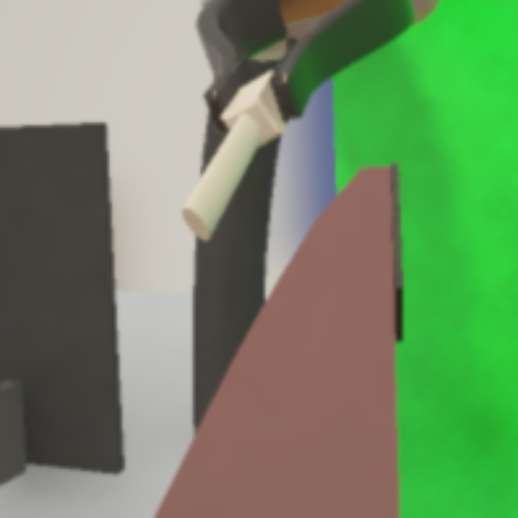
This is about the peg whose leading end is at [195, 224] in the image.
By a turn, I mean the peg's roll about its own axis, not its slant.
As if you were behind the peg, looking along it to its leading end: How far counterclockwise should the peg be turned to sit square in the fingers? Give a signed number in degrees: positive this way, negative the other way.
+16
